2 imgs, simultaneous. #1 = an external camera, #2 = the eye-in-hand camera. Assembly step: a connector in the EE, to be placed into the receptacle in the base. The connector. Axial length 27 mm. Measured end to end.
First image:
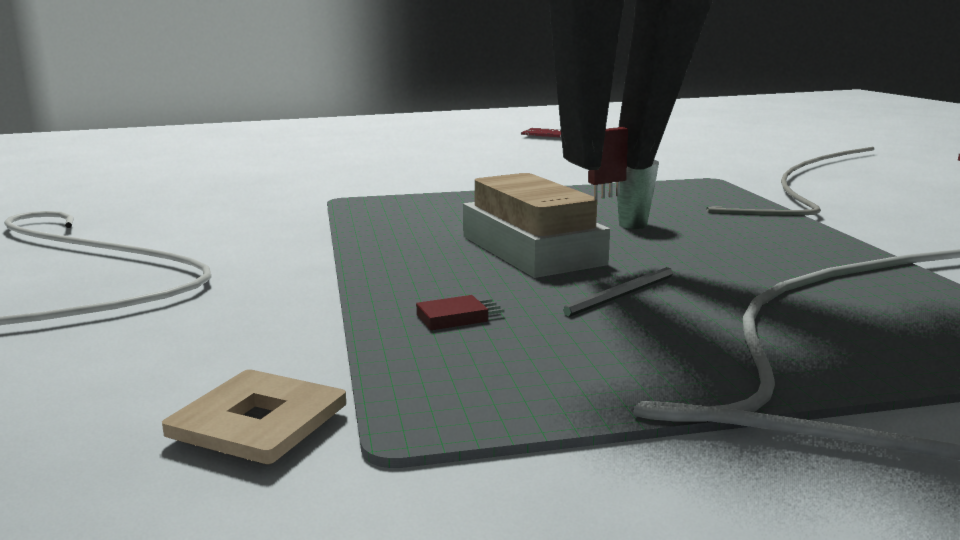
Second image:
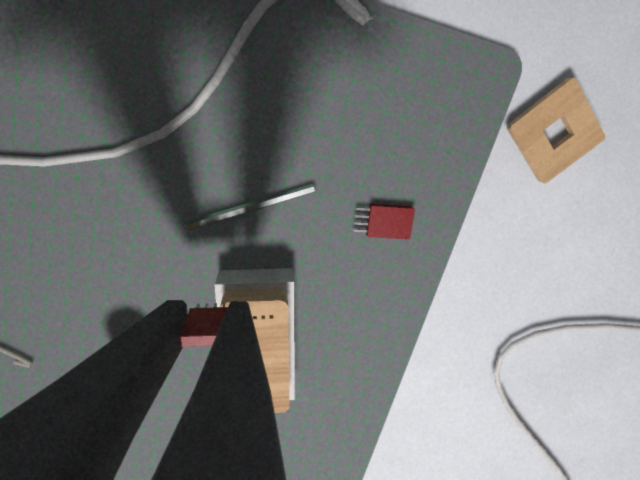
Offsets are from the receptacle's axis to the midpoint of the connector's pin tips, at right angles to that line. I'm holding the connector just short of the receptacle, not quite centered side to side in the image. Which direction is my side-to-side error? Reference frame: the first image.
Rightward.
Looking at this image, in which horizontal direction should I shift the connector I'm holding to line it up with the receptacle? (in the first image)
To the left.
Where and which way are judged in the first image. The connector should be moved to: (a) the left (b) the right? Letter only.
a
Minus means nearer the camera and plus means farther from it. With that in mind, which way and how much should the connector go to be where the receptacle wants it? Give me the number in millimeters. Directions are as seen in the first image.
-4.7 mm
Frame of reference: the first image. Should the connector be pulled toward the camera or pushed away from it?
pulled
